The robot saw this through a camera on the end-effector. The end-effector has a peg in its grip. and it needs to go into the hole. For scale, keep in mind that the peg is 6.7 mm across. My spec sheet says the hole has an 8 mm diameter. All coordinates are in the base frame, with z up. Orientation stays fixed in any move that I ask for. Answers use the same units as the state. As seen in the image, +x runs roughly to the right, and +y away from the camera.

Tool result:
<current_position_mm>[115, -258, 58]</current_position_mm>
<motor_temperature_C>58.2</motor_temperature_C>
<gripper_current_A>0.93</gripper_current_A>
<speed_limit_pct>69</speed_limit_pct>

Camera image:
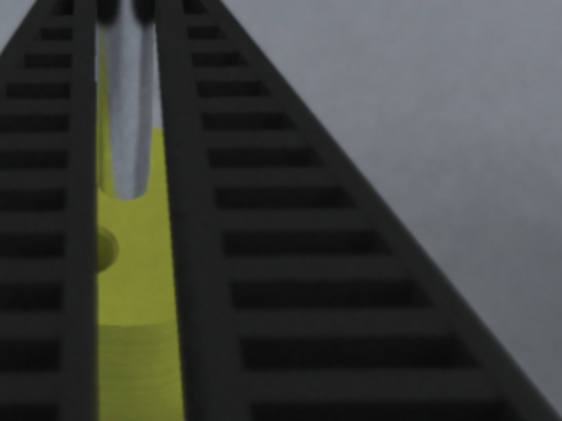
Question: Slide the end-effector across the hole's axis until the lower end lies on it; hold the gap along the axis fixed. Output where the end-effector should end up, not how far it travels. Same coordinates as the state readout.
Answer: [110, -261, 58]
